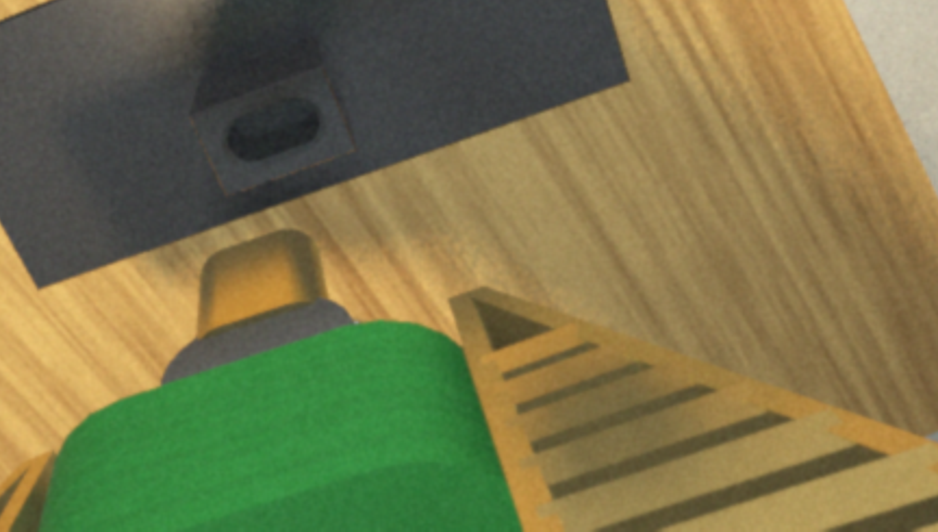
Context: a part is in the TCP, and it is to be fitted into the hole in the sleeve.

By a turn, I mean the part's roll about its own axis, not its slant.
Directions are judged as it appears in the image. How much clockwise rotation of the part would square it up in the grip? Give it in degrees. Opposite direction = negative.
-6

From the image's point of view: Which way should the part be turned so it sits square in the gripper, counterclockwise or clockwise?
Counterclockwise

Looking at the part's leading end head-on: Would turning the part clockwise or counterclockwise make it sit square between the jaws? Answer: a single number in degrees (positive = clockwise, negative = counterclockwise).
6
